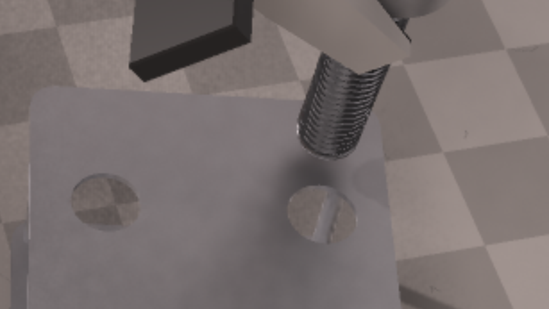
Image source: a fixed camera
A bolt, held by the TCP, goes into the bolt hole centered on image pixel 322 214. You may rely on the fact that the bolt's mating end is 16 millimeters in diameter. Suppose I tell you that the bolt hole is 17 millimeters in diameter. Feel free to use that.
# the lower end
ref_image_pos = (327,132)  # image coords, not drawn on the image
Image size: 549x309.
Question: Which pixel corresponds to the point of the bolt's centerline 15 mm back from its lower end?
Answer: (338,103)

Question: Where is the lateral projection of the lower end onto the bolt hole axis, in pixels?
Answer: (327,196)

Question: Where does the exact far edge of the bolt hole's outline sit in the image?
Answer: (330,187)

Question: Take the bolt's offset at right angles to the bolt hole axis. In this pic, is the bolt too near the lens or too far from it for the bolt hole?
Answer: Too far

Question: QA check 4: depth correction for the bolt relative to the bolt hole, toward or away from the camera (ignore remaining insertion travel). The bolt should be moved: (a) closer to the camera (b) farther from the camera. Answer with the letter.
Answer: a

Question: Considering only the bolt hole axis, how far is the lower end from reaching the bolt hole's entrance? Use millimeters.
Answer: 7.3 mm

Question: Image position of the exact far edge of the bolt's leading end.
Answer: (334,107)

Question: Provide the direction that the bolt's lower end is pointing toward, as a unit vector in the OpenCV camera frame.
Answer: [-0.06, 0.53, 0.85]

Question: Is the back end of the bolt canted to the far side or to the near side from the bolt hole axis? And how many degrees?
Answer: 10 deg to the near side

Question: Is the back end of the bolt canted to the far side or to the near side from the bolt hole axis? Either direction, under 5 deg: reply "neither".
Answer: near side

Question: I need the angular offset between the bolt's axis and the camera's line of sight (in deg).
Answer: 29

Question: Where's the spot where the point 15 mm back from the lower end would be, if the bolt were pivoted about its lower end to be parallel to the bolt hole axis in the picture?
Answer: (338,94)

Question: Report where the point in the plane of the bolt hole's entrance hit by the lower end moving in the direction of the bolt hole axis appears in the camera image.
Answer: (322,150)

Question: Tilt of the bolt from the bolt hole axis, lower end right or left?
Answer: left

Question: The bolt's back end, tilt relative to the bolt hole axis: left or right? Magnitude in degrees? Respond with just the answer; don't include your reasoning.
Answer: 2 deg right
